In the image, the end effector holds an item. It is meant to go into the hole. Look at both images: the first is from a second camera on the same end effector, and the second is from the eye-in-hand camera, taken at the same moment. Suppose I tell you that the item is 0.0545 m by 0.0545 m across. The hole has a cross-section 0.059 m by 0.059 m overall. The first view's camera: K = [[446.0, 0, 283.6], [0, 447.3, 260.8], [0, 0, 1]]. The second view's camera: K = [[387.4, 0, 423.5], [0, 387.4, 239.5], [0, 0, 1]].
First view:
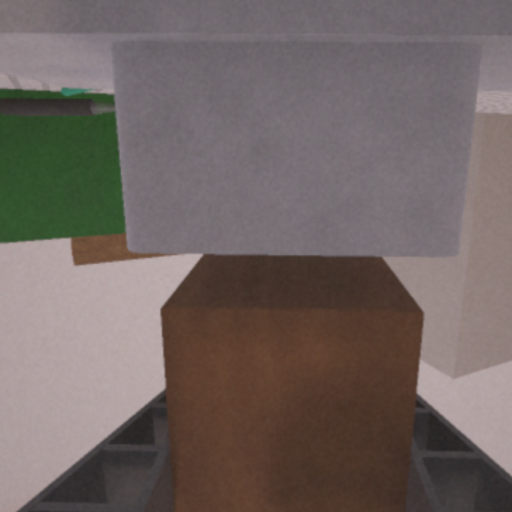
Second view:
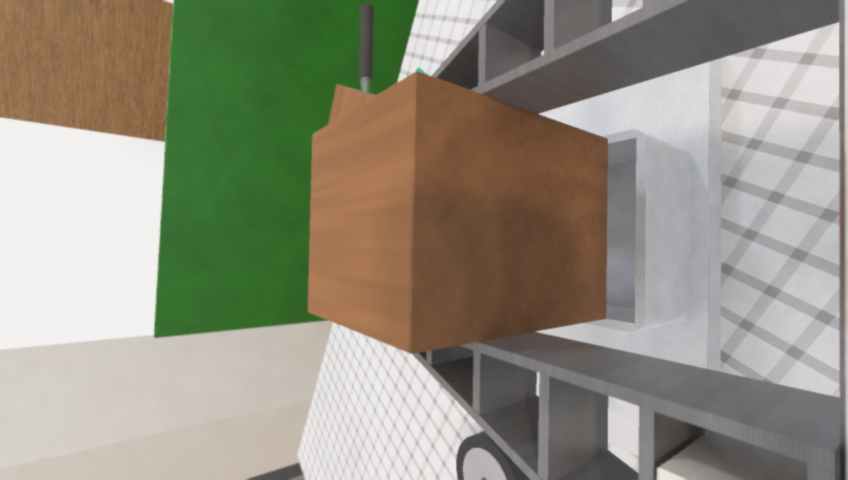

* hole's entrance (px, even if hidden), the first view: [292, 223]
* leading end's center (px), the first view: [292, 271]
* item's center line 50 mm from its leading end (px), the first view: [289, 434]
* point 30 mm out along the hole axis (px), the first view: [291, 331]
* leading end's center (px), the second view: [533, 230]
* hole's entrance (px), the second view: [554, 232]
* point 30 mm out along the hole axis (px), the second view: [500, 228]
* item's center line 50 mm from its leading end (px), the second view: [421, 223]
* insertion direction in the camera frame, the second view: [0.80, 0.03, 0.60]
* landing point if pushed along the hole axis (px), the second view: [554, 232]
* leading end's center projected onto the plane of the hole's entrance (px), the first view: [292, 223]
